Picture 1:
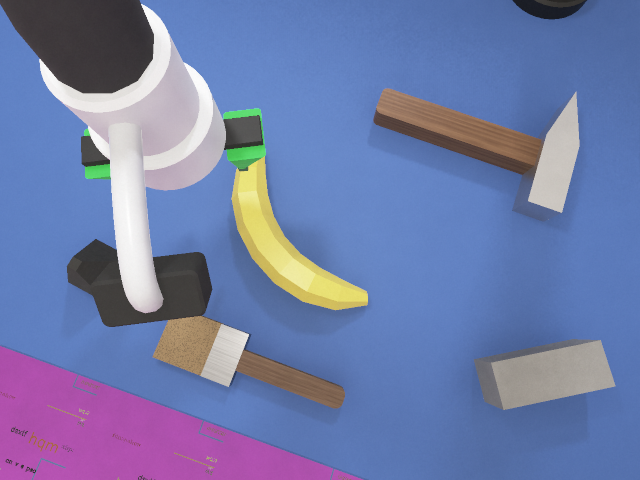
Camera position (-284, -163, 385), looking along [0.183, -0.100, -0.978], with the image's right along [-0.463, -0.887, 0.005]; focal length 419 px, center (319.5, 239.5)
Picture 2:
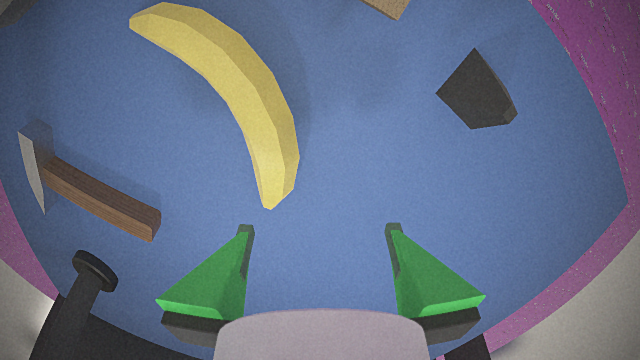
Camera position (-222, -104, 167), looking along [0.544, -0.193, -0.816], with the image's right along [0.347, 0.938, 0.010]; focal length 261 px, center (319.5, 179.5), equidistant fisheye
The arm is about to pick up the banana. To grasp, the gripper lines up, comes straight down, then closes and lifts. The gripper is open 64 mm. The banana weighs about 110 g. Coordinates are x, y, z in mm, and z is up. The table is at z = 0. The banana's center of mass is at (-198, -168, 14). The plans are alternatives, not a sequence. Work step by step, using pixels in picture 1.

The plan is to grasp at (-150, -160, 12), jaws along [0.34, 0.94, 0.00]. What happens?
Open fingertips: (213, 204) and (282, 195)
Their height above the table: 12 mm
Way in: clear.
The fingers overlap it by 18 mm from their tips.
Width at the pads: 33 mm
Once gripped, the pads press on it about 5° from head-on.
Weight: about 110 g
Center of mass: (278, 240), 49 mm horizontally from the middle of where it's gripped
The pads can hold that.
Answer: It's held firmly, and lifts cleanly.

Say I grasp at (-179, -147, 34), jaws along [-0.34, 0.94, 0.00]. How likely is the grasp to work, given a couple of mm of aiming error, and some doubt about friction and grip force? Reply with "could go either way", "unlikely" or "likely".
Open fingertips: (218, 254) and (270, 201)
Their height above the table: 34 mm
Way in: clear.
Between the pads: nothing. They close 4 mm short of it.
Answer: unlikely
